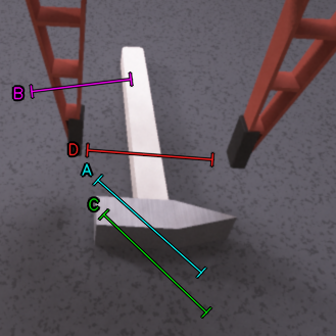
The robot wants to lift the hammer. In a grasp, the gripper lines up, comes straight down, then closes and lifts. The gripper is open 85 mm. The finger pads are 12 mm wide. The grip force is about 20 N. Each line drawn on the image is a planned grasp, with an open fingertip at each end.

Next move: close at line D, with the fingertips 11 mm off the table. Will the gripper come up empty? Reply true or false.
false
